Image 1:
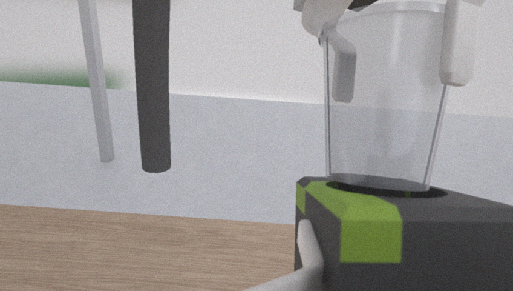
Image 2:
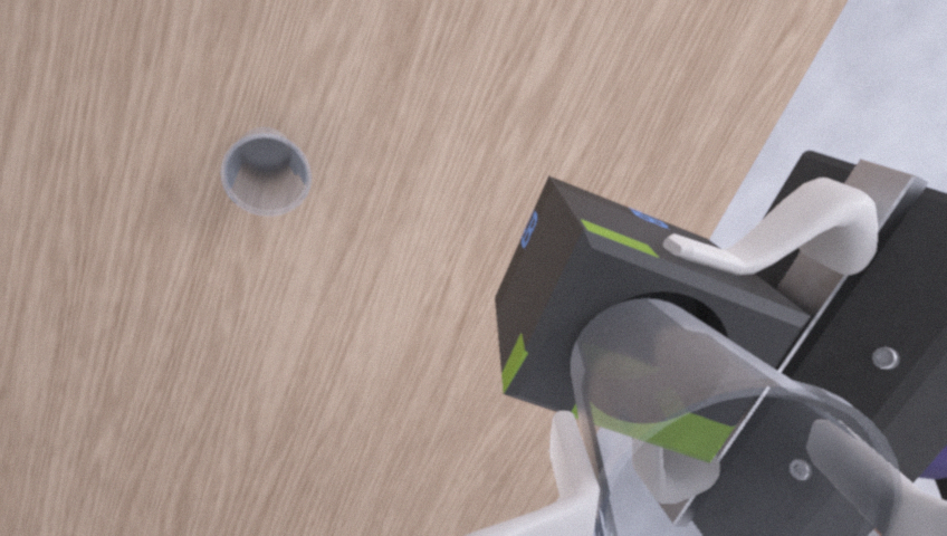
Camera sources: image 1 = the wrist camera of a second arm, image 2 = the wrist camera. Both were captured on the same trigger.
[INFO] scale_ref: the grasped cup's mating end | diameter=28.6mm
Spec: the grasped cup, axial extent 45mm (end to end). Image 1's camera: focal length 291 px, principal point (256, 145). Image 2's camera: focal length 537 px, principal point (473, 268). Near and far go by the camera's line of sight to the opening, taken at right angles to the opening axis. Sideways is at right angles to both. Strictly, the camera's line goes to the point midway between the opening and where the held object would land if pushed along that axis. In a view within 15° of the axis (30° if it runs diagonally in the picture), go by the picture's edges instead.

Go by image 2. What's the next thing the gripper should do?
Swing the grasped cup's back end 3° to the left and 2° away from the viewer, pivoting on its tip. Shift the grasped cup 2.8 mm to the right and 2.1 mm away from the viewer. Then push it straight in.
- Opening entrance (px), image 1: (382, 187)
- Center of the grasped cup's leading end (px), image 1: (374, 182)
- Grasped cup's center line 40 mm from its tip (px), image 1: (385, 49)
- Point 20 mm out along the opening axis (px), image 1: (384, 118)
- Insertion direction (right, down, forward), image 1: [-0.02, 1.00, 0.02]
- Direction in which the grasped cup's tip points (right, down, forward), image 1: [-0.08, 1.00, 0.01]
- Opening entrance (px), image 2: (652, 361)
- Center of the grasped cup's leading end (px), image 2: (638, 362)
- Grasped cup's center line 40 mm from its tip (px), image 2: (728, 498)
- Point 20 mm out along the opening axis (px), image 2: (688, 419)
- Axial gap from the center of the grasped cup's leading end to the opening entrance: 1.0 mm
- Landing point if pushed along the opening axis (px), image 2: (636, 359)
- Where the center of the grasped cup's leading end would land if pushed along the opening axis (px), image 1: (374, 185)
